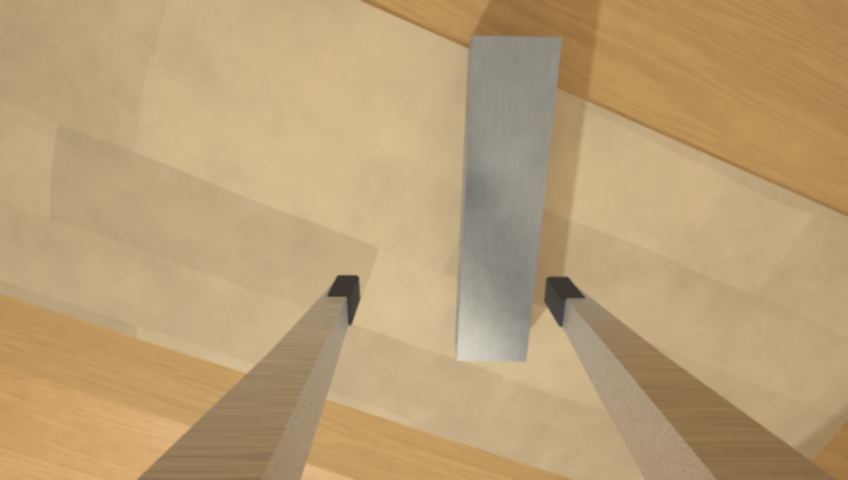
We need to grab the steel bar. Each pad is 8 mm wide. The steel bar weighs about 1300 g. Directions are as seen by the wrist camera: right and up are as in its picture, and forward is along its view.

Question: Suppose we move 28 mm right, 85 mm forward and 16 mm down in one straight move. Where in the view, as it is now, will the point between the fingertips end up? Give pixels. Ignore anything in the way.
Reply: [491, 299]

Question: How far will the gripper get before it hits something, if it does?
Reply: All the way
